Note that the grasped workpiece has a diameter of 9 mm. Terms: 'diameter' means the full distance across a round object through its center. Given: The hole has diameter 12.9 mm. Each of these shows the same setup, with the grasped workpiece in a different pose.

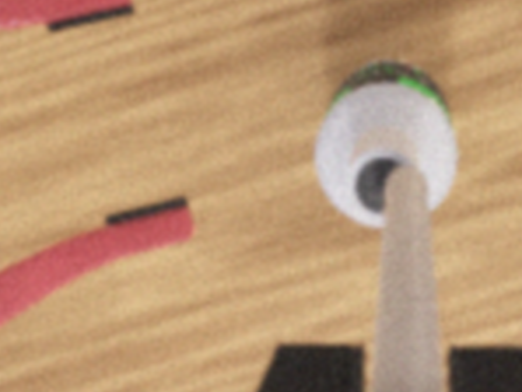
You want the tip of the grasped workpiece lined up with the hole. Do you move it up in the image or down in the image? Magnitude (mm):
Down, 1.0 mm
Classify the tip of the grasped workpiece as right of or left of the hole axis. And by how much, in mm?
Right, 5.2 mm
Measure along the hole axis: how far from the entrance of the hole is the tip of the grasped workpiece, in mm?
Unclear from nearly end-on: about 0 to 22 mm. A look from the side would help.

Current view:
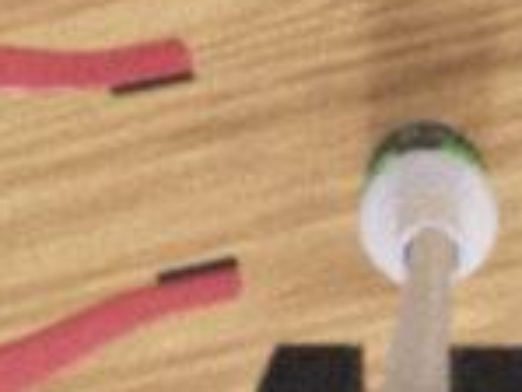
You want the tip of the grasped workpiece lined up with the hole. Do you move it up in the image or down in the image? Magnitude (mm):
Down, 4.6 mm
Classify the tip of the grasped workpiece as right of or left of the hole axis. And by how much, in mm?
Right, 0.2 mm
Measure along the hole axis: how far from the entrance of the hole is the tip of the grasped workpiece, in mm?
Unclear from nearly end-on: about 0 to 25 mm. A look from the side would help.

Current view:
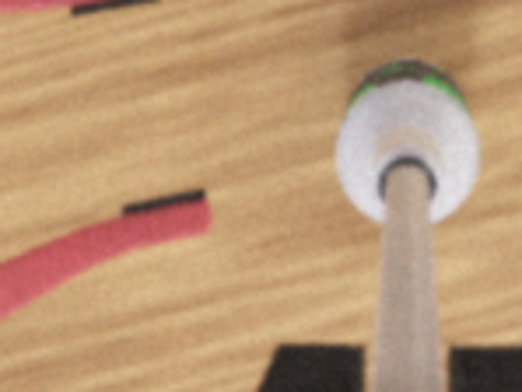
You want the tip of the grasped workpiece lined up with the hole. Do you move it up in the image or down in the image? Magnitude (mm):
0.0 mm
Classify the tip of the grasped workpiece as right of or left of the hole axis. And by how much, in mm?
0.0 mm
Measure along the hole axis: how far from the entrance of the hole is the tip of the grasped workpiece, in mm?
Unclear from nearly end-on: about 0 to 18 mm. A look from the side would help.

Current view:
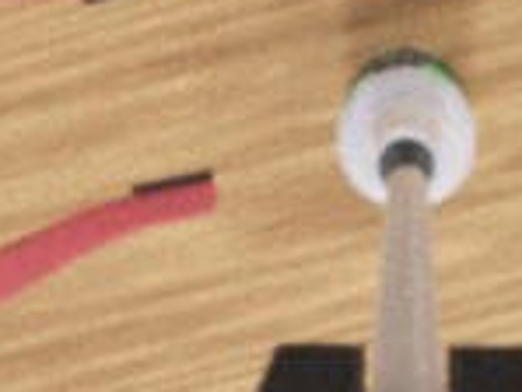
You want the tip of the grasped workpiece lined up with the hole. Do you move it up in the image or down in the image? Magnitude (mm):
Up, 1.9 mm
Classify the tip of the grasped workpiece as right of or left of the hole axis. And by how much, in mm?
Right, 0.3 mm
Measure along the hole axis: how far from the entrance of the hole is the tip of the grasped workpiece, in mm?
Unclear from nearly end-on: about 1 to 30 mm. A look from the side would help.

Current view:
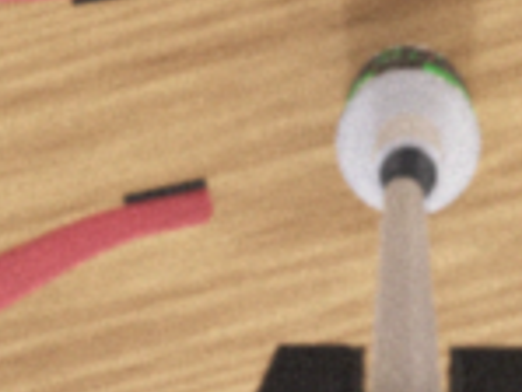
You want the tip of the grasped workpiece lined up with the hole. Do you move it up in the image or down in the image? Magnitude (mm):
Up, 4.6 mm
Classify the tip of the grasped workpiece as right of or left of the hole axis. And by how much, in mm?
Left, 1.1 mm
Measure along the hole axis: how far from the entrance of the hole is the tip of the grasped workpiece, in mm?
Unclear from nearly end-on: about 0 to 19 mm. A look from the side would help.
